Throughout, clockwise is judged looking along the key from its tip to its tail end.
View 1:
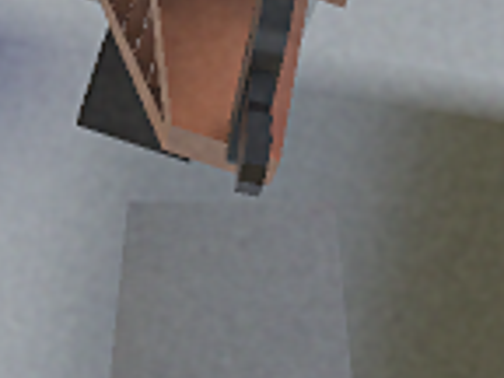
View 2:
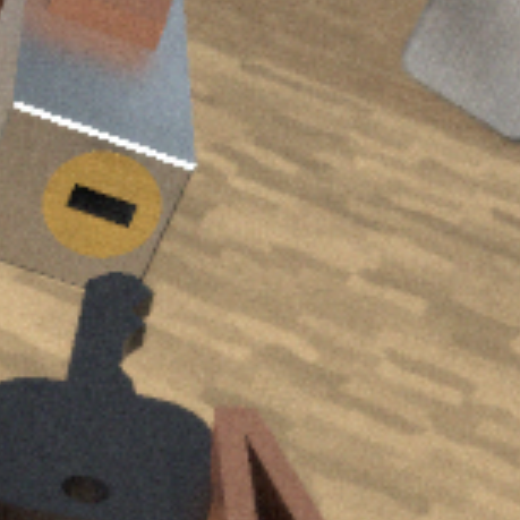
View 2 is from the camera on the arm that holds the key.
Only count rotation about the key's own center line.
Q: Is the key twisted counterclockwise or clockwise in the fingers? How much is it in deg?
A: 8 degrees counterclockwise
